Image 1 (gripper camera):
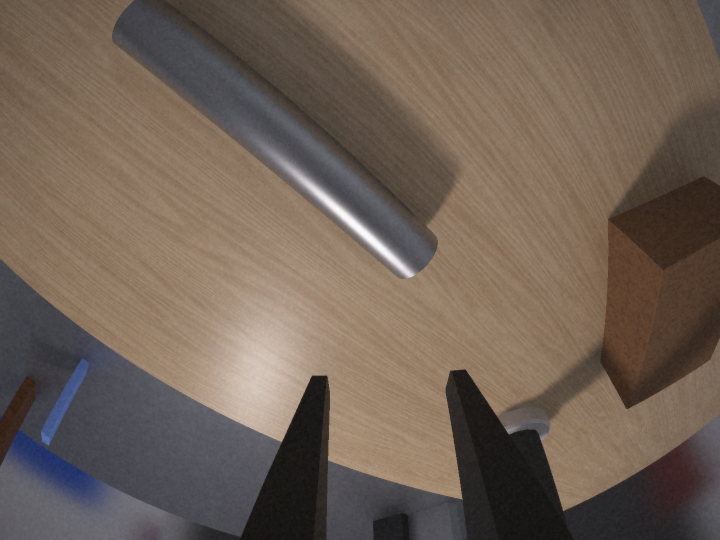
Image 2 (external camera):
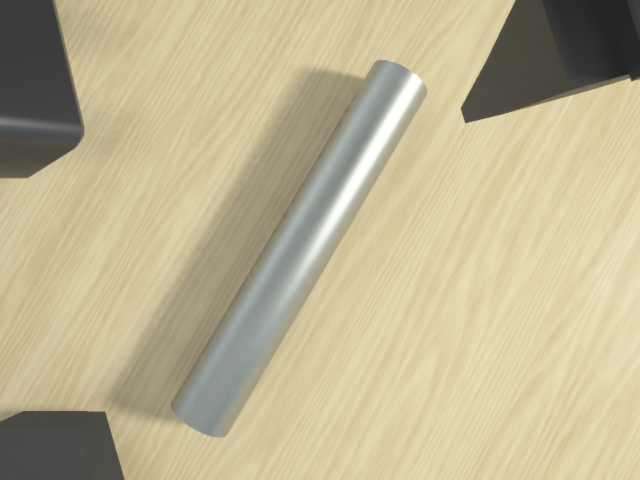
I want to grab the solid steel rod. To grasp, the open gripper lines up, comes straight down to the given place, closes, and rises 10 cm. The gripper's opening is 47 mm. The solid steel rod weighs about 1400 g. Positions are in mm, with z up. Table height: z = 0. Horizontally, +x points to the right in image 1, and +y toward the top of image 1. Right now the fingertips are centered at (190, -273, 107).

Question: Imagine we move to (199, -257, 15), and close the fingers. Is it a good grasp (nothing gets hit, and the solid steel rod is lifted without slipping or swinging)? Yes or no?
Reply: No

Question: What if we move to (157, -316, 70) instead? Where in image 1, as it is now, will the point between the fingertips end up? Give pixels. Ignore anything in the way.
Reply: (318, 376)

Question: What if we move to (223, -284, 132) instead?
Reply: (476, 446)

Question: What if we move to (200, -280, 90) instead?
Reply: (406, 361)

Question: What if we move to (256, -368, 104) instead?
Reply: (481, 461)
